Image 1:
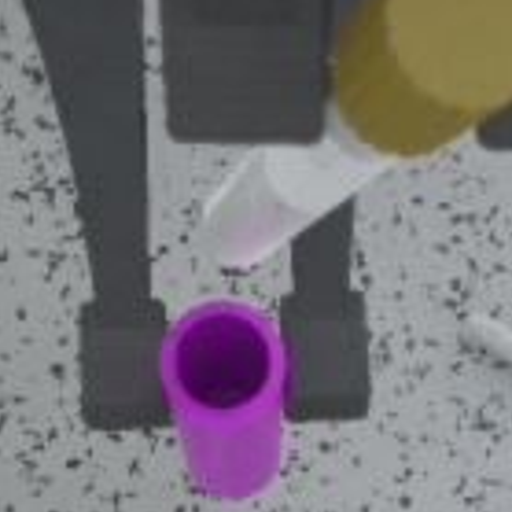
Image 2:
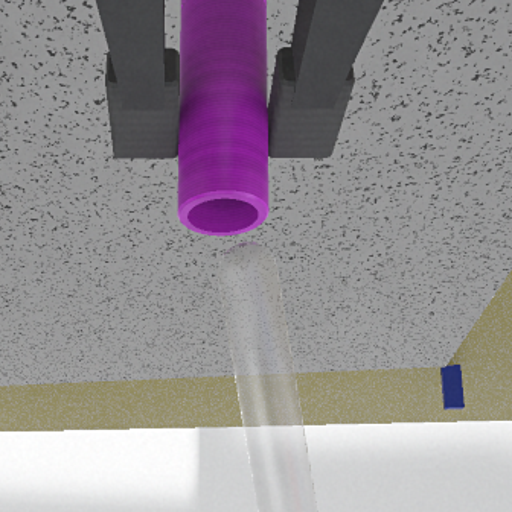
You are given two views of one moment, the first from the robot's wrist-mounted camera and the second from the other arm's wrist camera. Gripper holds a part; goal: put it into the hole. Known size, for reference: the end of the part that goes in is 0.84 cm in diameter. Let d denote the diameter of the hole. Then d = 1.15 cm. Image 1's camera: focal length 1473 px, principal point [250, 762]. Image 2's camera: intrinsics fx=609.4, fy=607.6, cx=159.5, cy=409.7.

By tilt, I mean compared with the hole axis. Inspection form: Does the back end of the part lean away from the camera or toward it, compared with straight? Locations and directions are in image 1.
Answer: The back end leans 12° toward the camera.

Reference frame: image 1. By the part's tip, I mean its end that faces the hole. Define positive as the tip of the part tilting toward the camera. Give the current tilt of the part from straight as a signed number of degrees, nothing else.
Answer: -12

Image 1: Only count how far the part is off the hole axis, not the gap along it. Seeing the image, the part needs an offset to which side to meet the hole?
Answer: The left

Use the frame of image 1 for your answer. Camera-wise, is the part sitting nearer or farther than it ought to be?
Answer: farther

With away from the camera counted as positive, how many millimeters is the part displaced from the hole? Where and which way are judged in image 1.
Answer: 11 mm

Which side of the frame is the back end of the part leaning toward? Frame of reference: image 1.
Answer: Right

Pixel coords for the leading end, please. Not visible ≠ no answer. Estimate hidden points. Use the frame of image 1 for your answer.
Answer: [231, 232]

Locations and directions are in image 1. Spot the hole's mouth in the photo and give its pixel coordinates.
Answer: [222, 361]

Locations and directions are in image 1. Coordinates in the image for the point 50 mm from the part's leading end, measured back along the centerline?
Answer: [340, 134]

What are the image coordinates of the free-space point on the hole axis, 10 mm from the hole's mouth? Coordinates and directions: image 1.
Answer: [219, 337]

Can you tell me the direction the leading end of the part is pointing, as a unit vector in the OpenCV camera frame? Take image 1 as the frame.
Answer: [-0.18, -0.19, 0.96]

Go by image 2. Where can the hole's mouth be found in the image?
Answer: [222, 216]

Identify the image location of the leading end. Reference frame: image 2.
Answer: [242, 243]

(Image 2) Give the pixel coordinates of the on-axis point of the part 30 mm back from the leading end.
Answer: [277, 451]

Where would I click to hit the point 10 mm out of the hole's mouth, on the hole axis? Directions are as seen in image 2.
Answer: [222, 274]

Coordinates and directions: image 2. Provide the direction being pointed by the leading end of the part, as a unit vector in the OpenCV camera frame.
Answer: [-0.17, -0.98, -0.02]

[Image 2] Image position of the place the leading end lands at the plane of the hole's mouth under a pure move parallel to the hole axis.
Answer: [242, 178]

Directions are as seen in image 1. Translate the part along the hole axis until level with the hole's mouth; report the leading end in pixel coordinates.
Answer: [233, 263]

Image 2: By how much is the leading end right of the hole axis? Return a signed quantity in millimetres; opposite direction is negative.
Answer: +3

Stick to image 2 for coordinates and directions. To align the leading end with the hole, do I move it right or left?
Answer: Left

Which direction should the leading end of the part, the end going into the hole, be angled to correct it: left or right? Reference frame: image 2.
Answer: right

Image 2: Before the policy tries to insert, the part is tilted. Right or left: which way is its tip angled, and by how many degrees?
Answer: Left, 10 degrees
